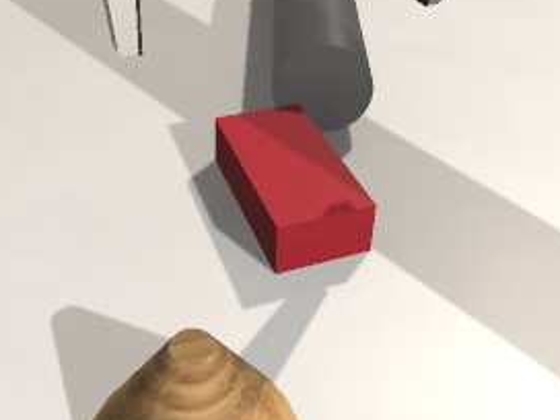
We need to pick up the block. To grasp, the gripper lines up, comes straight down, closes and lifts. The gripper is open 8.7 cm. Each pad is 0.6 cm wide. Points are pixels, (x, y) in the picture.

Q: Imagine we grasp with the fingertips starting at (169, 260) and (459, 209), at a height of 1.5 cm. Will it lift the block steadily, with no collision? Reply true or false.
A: false
